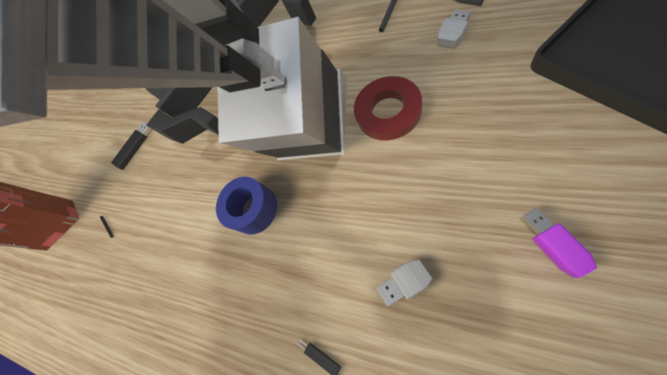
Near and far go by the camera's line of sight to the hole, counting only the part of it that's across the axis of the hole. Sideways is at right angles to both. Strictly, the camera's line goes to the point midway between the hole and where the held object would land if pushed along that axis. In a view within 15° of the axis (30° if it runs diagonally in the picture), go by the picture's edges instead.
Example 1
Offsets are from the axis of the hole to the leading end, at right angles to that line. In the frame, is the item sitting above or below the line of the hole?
Above

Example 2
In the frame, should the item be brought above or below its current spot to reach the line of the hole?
Below

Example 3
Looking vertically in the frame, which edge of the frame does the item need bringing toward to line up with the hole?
The bottom edge

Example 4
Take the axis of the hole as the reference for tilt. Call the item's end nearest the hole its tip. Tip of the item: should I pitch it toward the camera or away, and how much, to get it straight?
Away, 12°

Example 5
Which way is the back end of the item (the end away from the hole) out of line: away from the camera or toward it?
Away from the camera

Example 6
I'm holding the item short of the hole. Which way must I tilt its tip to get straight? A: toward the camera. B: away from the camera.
B

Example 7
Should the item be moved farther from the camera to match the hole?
Yes

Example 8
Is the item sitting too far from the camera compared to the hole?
No
